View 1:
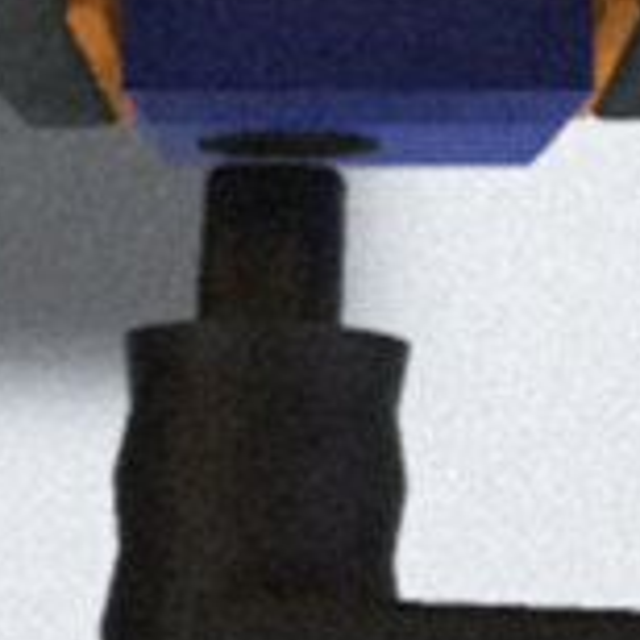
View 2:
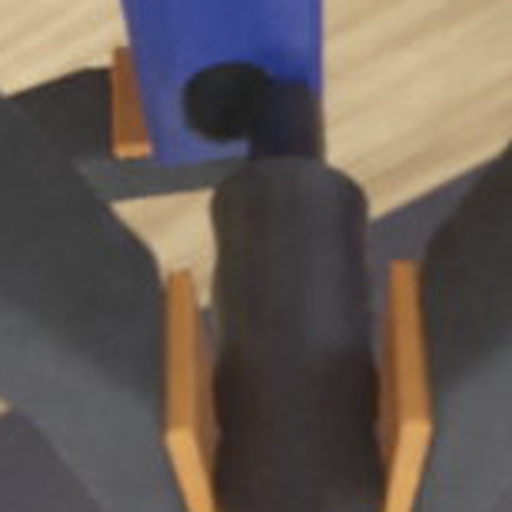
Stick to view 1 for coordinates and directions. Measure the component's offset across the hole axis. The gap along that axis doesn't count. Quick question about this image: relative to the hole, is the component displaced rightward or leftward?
It's displaced leftward.
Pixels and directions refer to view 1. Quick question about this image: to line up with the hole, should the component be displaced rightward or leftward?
It should be displaced rightward.
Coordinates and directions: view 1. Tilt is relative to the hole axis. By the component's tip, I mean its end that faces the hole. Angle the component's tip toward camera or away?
toward
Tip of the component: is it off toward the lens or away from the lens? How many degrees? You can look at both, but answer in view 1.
Away from the lens, 6°
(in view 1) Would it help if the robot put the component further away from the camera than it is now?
No
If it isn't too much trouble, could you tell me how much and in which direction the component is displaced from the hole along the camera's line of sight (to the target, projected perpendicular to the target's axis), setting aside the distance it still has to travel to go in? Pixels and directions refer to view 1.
5 mm away from the camera
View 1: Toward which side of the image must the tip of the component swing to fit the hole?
Left
